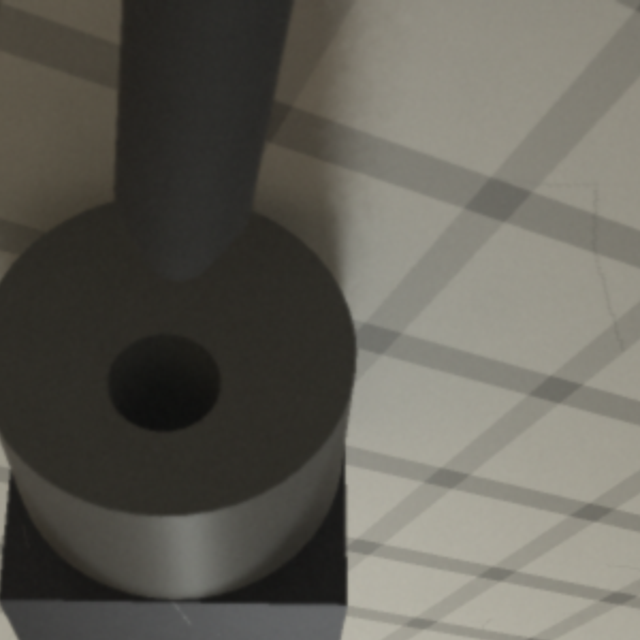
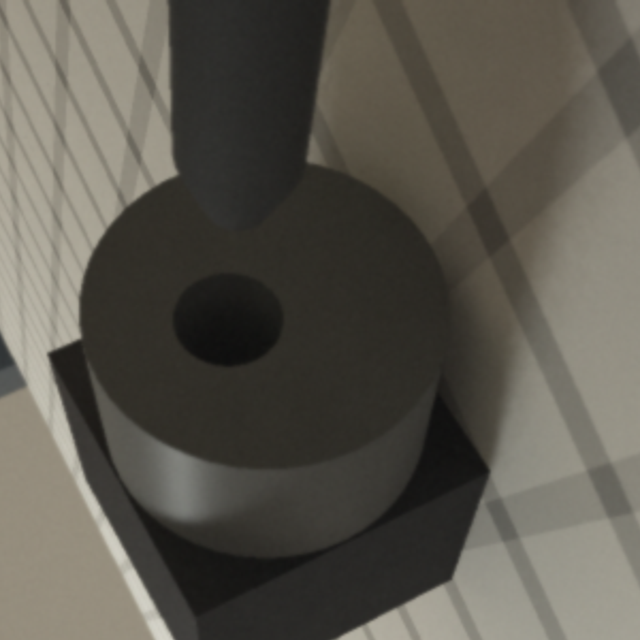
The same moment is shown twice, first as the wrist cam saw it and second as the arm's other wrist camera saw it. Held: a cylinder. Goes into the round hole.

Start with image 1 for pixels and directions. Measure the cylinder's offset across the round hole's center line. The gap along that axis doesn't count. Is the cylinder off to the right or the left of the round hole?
It's off to the right.

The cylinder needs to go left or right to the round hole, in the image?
Left

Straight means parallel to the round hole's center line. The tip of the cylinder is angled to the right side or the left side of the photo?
It is angled to the left side.

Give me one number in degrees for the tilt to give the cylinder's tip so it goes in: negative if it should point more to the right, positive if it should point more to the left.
-8°
